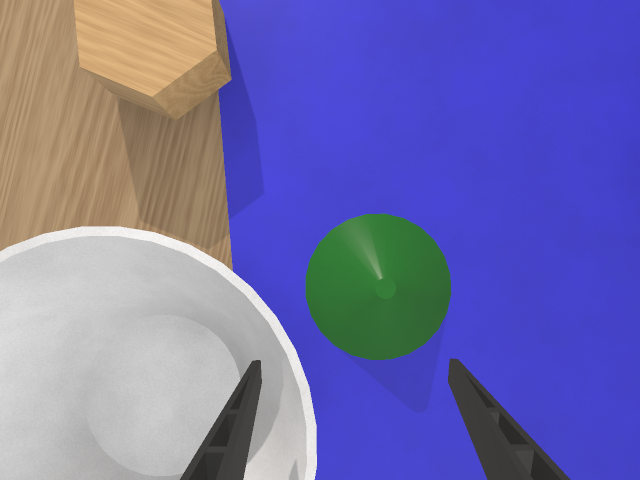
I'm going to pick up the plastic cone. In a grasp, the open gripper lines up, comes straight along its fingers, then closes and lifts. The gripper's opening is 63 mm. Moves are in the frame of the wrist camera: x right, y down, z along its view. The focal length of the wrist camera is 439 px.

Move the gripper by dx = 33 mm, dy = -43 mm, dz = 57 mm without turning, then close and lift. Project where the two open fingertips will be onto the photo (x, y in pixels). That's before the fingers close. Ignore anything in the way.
(348, 242) and (483, 241)

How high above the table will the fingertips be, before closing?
22 mm

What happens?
The fingers miss it, and close on air.

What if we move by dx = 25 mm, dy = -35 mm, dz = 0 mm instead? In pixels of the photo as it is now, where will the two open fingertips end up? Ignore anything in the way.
(336, 267) and (524, 265)

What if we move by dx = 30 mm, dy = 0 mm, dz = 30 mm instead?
(345, 349) and (501, 348)

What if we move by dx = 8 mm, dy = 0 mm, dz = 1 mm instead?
(285, 371) and (471, 369)

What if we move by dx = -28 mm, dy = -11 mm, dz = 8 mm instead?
(187, 332) and (364, 331)
